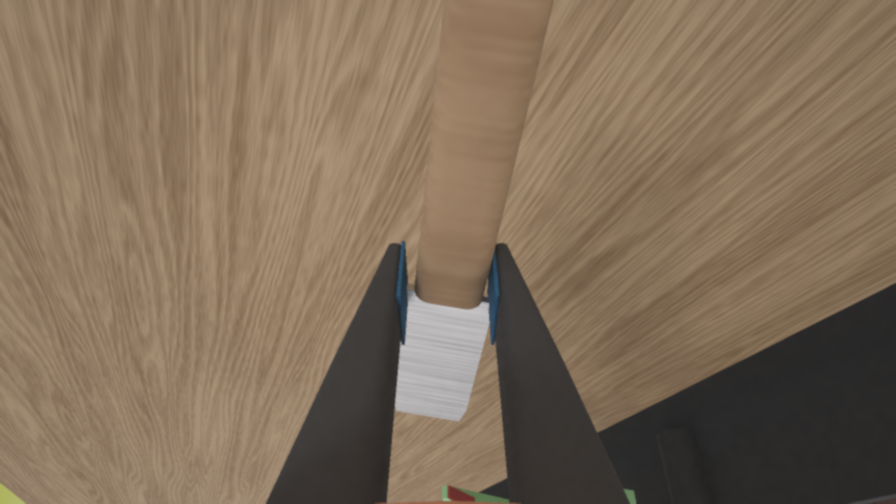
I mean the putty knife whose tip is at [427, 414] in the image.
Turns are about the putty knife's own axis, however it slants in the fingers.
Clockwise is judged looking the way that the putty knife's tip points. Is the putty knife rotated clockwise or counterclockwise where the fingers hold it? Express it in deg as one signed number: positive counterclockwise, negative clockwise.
-7
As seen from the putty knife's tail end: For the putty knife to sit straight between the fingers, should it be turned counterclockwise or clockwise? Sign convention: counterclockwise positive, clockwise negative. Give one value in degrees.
+7
